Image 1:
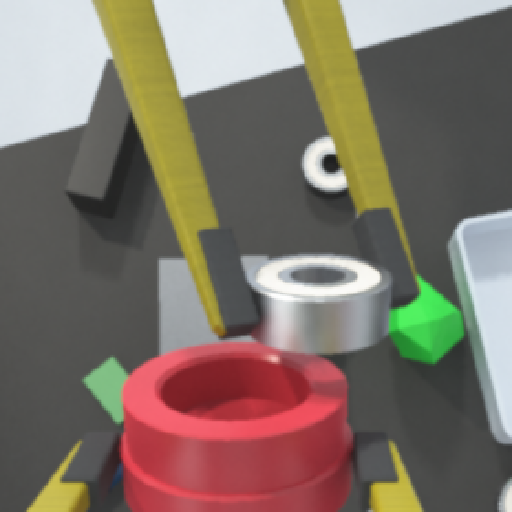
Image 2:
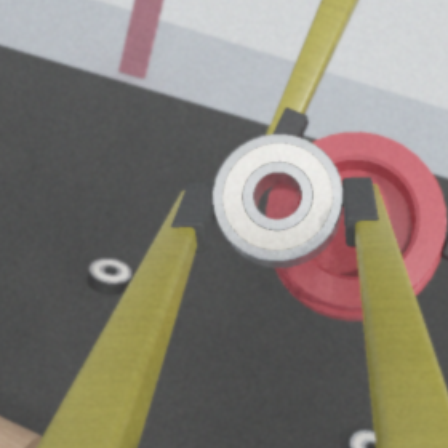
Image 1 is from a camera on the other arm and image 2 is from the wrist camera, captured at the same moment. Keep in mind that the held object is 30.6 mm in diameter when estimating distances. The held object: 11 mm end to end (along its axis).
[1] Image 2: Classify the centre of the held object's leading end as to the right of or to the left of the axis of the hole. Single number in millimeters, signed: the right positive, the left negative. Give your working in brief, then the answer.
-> Leading end at [281, 206], hole at [355, 215]
Gap along the axis ≈ 10.0 mm
Pushed straight in, it lands at [284, 215]
Its miss has a component of 71.8 px to the left
Scale that way ≈ 3.82 px/mm
Offset = 71.8 / 3.82 = 18.8 mm
=> -18.8

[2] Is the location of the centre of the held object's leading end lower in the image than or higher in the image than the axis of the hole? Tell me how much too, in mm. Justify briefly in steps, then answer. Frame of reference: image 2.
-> Leading end at [281, 206], hole at [355, 215]
Gap along the axis ≈ 10.0 mm
Pushed straight in, it lands at [284, 215]
Its miss has a component of 0.4 px toward the top of the picture
Scale that way ≈ 3.73 px/mm
Offset = 0.4 / 3.73 = 0.1 mm
=> 0.1 mm higher
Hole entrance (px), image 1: [235, 383]
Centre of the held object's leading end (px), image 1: [317, 325]
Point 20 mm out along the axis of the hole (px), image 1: [232, 292]
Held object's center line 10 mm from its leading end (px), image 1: [317, 280]
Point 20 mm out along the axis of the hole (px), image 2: [358, 196]
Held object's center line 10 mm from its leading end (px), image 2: [278, 196]
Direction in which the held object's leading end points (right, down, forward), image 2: [0.02, 0.30, 0.95]
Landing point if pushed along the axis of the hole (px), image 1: [316, 368]
